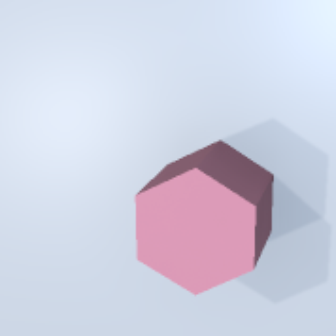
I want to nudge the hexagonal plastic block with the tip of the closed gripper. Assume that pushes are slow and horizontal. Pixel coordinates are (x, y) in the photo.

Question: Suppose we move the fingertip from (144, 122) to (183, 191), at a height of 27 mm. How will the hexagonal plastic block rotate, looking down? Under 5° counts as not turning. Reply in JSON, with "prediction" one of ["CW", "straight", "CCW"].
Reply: {"prediction": "straight"}
